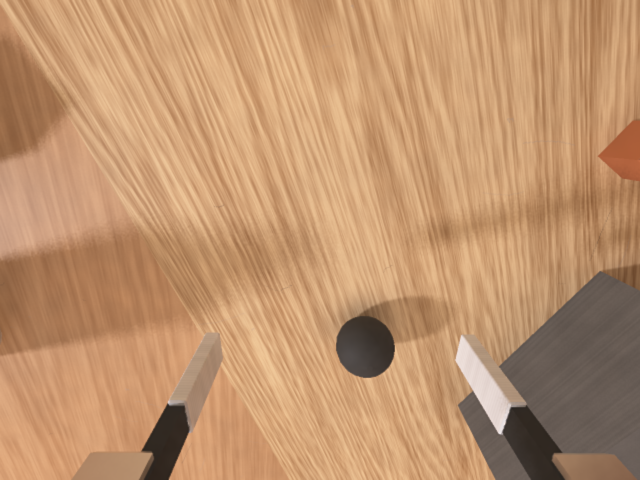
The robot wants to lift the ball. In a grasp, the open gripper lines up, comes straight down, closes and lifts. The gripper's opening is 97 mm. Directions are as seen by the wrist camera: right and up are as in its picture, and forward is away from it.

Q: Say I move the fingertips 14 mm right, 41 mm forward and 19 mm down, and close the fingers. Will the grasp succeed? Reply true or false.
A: false

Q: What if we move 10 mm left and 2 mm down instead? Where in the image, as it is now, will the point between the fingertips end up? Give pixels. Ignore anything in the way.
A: (314, 351)

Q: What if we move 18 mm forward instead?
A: (337, 331)
